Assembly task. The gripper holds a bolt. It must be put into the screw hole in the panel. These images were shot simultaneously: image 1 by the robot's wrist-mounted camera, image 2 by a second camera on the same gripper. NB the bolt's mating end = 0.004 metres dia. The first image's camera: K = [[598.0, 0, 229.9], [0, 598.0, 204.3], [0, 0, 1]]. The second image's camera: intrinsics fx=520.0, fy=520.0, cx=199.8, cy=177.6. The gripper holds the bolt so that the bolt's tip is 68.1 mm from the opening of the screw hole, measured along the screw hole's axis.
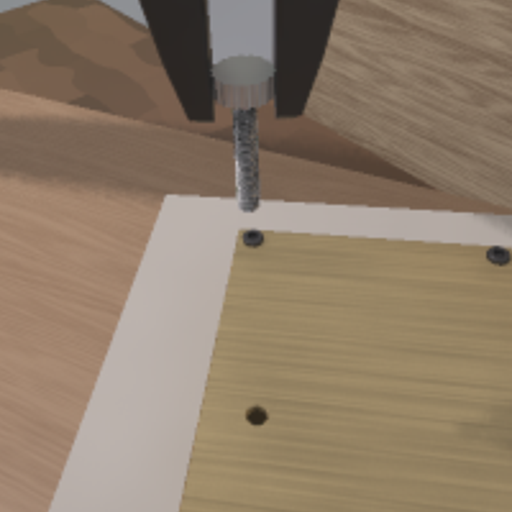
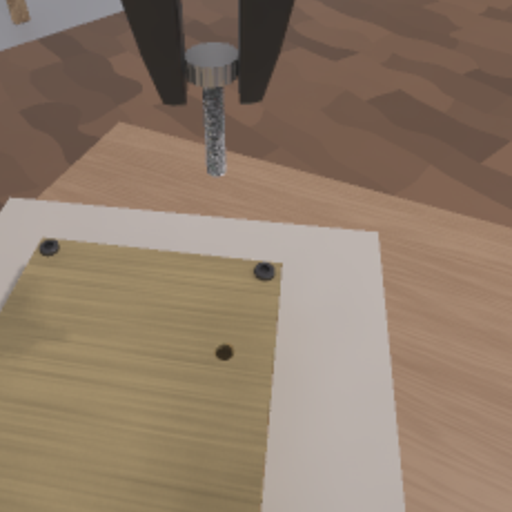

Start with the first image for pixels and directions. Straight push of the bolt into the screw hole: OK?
Yes. It's lined up and straight, so slide it straight in.
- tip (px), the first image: (248, 205)
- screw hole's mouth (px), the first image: (257, 414)
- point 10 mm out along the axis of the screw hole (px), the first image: (256, 392)
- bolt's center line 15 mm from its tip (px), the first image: (245, 134)
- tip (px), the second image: (216, 171)
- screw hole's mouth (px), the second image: (224, 351)
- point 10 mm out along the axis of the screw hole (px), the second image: (223, 331)
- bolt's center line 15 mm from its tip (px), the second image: (213, 109)
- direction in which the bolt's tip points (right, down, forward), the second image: [0.05, 0.76, 0.65]
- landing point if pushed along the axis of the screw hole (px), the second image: (223, 352)
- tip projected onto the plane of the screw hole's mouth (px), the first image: (257, 413)
